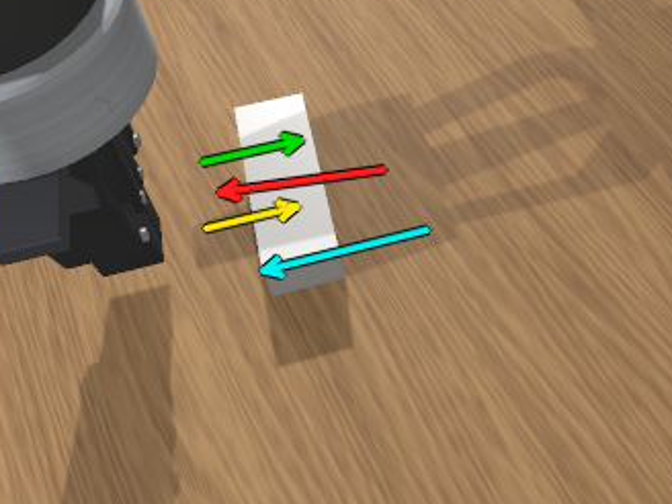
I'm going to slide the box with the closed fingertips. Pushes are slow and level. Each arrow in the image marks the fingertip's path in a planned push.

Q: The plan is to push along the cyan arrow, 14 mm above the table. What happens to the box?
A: It slides, and turns clockwise by about 45° (seen from above).

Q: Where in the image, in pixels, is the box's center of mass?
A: (288, 190)

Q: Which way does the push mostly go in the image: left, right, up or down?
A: left
